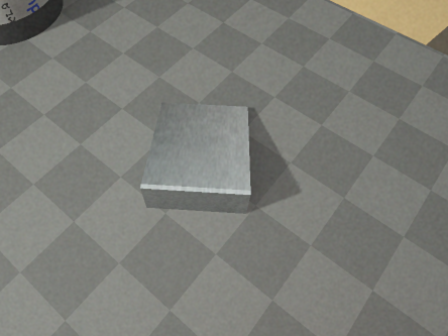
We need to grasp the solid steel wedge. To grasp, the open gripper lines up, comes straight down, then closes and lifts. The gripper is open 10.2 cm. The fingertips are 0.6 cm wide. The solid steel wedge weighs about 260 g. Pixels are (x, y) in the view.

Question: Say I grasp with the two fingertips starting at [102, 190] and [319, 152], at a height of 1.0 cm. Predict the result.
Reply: It's held firmly, and lifts cleanly.
